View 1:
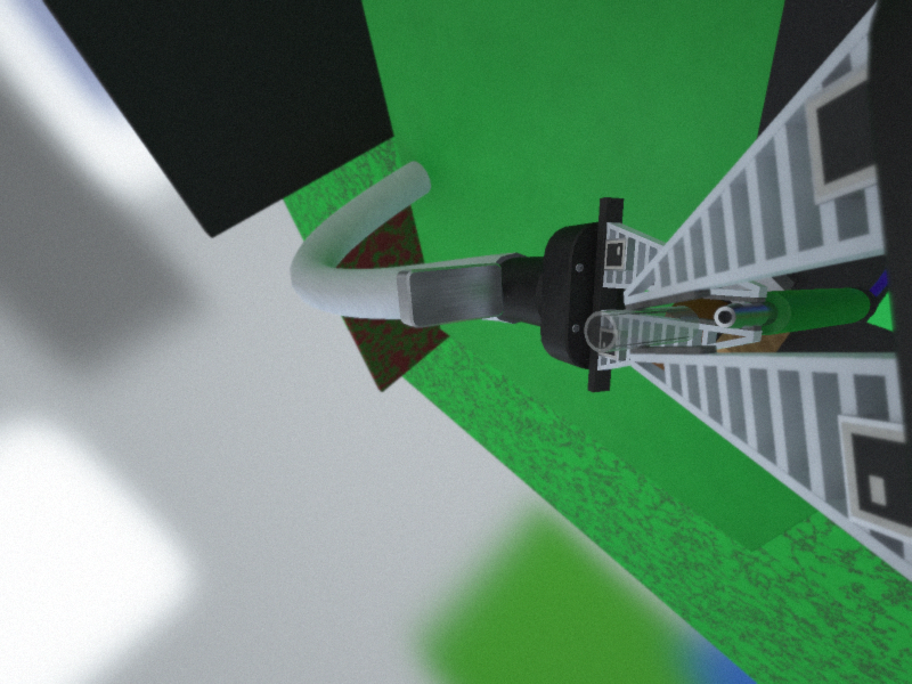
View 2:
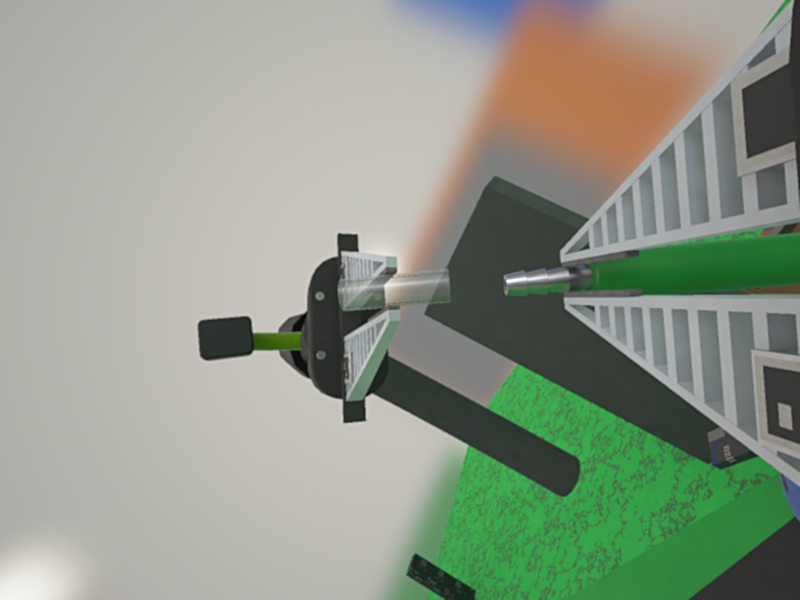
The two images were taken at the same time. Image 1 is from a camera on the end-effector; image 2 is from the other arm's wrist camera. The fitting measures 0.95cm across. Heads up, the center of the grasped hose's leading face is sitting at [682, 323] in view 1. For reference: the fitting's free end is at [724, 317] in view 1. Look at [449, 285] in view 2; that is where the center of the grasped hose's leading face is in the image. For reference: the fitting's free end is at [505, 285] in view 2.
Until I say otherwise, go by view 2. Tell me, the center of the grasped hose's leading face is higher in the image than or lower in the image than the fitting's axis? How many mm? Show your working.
Leading end at [449, 285], fitting at [505, 285]
Gap along the axis ≈ 20.3 mm
Pushed straight on, it lands at [506, 280]
Its miss has a component of 4.6 px toward the top of the picture
Scale that way ≈ 2.75 px/mm
Offset = 4.6 / 2.75 = 1.7 mm
Final answer: 1.7 mm higher
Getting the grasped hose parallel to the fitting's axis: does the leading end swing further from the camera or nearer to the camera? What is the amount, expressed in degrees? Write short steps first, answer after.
If it were straight, the grasped hose would be seen about 89° from end-on
It's seen about 89° from end-on
Its rear end leans 89 - 89 = 0°
Final answer: 0°
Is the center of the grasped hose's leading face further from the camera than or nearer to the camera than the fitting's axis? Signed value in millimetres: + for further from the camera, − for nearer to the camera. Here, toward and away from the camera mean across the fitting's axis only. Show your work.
View 2: leading end at [449, 285], fitting at [505, 285]
View 1: leading end at [682, 323], fitting at [724, 317]
Let g be the gap along the axis, d the offset away from view 2's camera, and s the offset downward in view 2
s ≈ -1.7 mm
In view 2 it looks 19.5 mm out along the axis: 0.99 g + 0.15 d = 19.5
In view 1 it looks 12.4 mm out along the axis: 0.46 g - 0.87 d - 0.18 s = 12.4
Solving: g = 20.2 mm, d = -3.2 mm
Final answer: -3.2
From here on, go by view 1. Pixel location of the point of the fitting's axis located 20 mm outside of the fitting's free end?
[692, 320]
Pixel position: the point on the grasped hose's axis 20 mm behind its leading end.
[644, 327]
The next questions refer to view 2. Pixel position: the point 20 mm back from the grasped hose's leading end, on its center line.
[395, 290]
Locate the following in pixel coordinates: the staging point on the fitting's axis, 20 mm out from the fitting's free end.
[450, 290]
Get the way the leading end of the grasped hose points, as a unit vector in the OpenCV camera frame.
[0.99, -0.08, -0.11]
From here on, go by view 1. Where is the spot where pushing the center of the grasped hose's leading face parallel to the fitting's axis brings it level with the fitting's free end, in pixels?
[714, 320]
